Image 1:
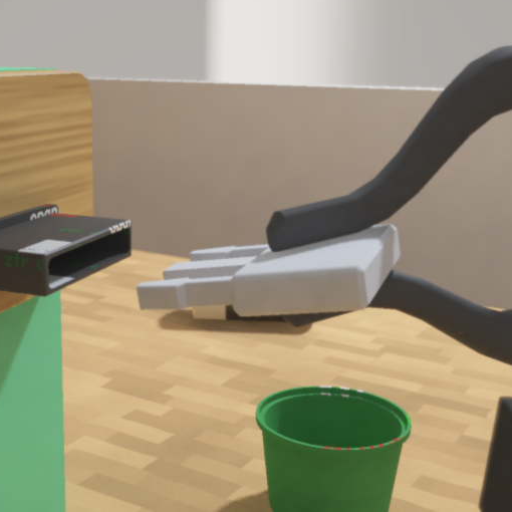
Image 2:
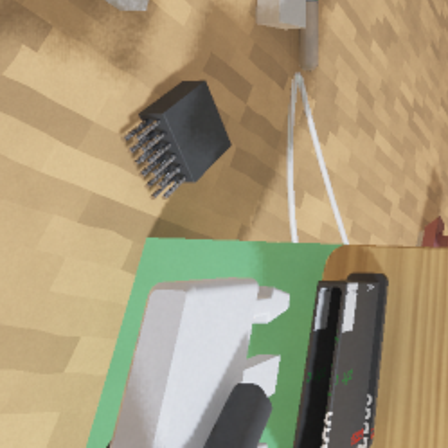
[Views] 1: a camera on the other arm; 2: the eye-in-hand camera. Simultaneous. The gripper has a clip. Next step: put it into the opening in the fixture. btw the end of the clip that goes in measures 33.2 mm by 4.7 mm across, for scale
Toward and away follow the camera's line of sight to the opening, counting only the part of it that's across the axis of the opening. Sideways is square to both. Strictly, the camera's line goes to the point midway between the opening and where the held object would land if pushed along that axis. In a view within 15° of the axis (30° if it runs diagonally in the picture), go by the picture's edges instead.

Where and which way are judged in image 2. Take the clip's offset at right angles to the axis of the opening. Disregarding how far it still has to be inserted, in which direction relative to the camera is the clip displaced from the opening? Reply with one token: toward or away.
away
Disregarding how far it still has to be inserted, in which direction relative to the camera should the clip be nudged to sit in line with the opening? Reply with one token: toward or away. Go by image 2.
toward
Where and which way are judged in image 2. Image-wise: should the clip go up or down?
Down
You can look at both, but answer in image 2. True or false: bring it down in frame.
True
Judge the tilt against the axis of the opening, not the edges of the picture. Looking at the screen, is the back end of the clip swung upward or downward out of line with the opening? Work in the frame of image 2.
downward
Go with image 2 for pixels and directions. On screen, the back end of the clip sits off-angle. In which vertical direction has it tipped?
Down
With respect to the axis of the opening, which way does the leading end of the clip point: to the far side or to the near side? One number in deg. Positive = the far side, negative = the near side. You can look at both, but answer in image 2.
9
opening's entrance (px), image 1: (92,255)
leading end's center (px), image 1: (169,278)
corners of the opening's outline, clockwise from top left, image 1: (48,259), (129,226), (129,252), (48,290)
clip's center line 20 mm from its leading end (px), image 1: (264,271)
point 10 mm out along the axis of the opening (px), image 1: (135,260)
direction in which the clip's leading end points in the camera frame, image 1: [-0.91, 0.08, 0.40]
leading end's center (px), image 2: (267,372)
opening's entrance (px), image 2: (320,368)
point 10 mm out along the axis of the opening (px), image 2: (297,375)
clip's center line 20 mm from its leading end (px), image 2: (219,395)
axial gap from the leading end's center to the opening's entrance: 18.3 mm
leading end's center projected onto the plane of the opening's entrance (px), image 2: (311,360)
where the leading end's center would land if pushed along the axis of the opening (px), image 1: (89,268)
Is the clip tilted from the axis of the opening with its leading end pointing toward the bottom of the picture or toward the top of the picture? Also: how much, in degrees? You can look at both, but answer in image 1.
10° down
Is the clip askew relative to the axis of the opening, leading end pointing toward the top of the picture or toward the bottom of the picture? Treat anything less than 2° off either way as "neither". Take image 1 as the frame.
down
